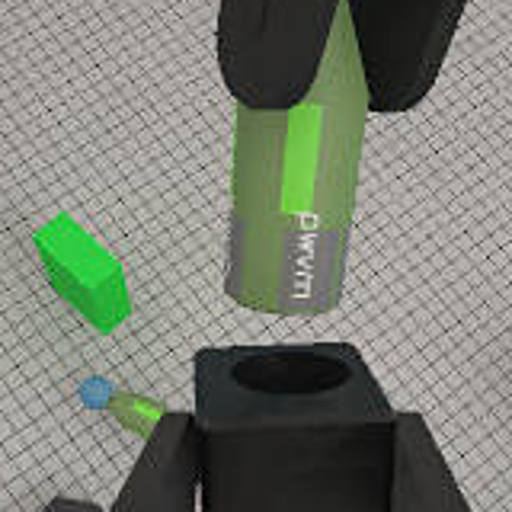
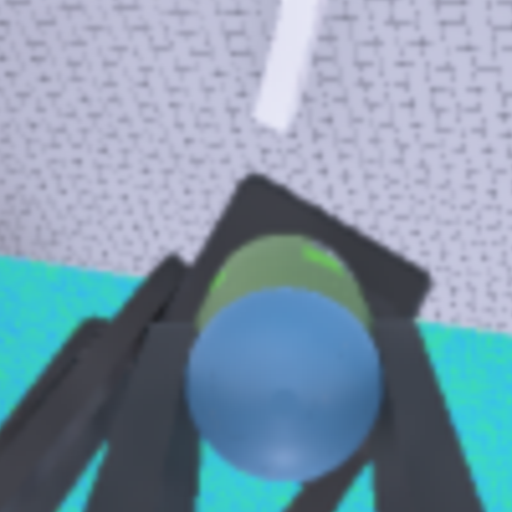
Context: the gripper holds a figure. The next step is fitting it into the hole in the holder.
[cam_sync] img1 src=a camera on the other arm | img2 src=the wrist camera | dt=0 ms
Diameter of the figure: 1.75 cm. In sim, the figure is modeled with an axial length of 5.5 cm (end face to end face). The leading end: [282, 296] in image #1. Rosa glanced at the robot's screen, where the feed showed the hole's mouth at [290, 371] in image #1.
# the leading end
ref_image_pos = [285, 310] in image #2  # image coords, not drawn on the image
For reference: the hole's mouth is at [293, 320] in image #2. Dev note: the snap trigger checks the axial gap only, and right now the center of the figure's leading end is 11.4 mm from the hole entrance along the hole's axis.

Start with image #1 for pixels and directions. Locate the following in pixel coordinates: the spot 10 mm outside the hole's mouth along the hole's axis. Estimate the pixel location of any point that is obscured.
[290, 307]
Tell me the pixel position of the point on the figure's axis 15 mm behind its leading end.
[292, 192]
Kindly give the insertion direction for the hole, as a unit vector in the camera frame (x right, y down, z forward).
[-0.01, 0.91, 0.42]
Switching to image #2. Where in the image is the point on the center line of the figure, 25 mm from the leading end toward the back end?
[284, 342]
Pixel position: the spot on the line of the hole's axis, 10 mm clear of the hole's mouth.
[288, 324]
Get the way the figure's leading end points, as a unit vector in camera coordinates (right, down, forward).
[-0.02, -0.14, 0.99]
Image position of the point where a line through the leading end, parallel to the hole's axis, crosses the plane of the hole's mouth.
[290, 307]
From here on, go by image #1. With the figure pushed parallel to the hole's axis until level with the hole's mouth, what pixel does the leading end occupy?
[282, 369]
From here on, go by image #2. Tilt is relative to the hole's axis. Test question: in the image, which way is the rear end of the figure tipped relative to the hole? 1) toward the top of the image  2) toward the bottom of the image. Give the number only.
2
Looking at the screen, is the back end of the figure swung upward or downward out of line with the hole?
downward
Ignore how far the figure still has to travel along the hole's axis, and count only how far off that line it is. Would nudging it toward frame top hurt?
Yes
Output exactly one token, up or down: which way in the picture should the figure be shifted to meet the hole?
down
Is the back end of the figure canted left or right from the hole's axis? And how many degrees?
3° right
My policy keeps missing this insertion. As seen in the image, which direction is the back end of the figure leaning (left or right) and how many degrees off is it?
Right, 3 degrees
